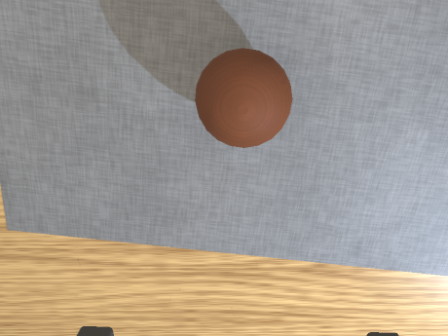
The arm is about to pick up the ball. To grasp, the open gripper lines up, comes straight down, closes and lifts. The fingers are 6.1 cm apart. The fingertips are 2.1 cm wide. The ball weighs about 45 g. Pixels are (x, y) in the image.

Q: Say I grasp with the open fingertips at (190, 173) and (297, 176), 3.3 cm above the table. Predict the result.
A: The fingers miss it, and close on air.
